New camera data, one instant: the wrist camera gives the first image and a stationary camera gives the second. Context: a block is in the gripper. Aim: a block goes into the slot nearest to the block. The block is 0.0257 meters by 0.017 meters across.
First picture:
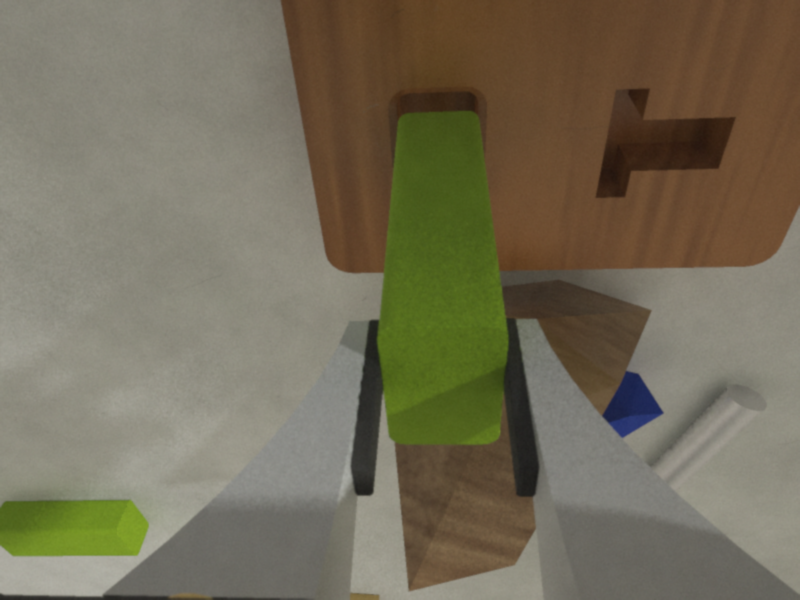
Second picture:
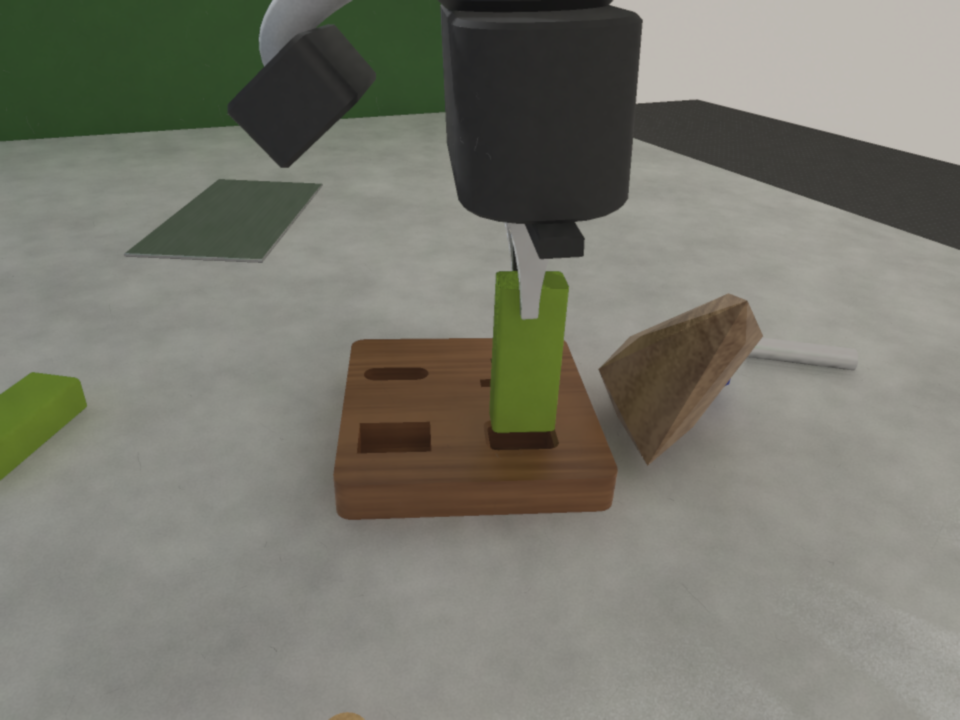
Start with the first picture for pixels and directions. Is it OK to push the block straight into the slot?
Yes. It's lined up and straight, so push it straight in.

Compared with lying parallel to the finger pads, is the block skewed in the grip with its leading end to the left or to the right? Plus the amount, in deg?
0°
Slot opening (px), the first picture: (438, 152)
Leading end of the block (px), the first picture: (439, 167)
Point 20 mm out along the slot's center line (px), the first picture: (438, 200)
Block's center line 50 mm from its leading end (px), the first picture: (441, 327)
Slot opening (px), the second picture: (520, 434)
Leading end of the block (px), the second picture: (521, 420)
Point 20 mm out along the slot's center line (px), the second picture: (523, 393)
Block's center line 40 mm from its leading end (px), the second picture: (527, 334)
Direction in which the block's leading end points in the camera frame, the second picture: [-0.03, 0.87, 0.49]
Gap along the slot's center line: 7.0 mm
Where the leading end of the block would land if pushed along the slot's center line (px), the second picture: (520, 433)
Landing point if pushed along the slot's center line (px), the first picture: (439, 152)

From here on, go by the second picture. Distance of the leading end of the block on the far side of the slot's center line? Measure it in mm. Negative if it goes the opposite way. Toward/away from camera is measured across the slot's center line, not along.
+0.2
